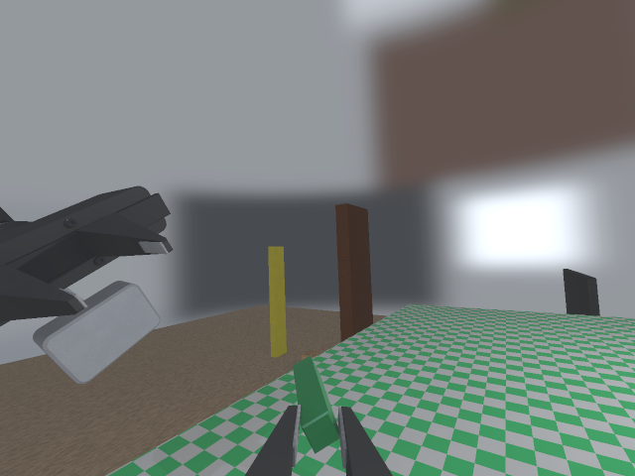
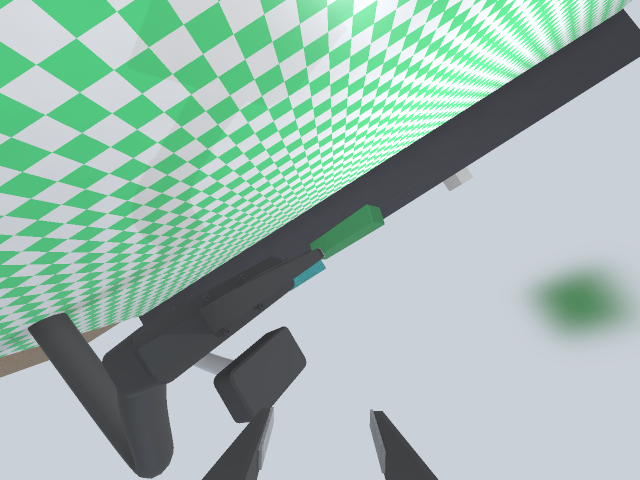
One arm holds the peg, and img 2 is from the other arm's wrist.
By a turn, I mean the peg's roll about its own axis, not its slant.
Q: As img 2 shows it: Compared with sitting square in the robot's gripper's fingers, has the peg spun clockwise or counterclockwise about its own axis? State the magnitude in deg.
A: 28° clockwise
